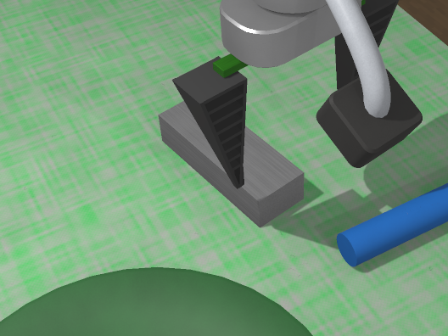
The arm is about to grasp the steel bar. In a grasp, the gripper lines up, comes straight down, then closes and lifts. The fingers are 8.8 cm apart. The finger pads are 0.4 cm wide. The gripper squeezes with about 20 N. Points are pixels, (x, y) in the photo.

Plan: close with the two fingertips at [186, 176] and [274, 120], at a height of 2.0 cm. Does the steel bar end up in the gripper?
Yes
